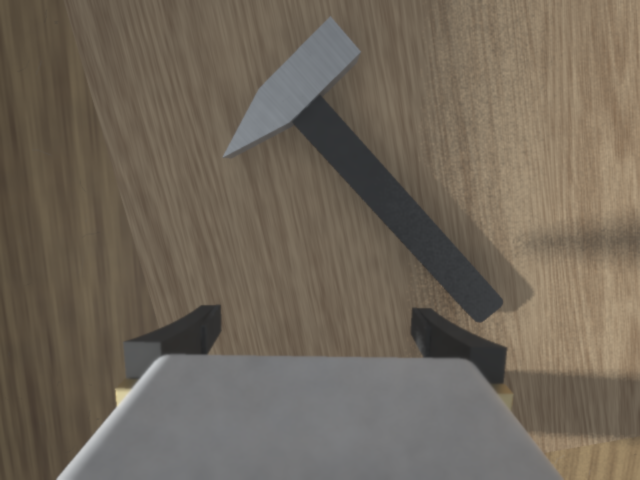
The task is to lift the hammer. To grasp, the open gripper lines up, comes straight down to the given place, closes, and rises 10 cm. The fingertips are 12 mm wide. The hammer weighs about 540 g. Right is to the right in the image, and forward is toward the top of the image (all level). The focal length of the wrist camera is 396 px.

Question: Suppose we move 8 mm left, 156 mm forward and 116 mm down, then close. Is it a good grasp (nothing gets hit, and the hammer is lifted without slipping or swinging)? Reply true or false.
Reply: false

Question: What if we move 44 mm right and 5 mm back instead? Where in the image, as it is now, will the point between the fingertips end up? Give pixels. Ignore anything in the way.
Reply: (417, 329)

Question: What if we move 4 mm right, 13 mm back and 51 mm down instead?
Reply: (323, 306)

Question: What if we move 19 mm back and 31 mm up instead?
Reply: (315, 400)

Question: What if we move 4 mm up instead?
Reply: (316, 322)

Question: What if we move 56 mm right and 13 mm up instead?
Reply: (456, 331)

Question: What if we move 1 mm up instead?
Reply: (316, 320)

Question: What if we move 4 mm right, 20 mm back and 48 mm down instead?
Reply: (323, 319)
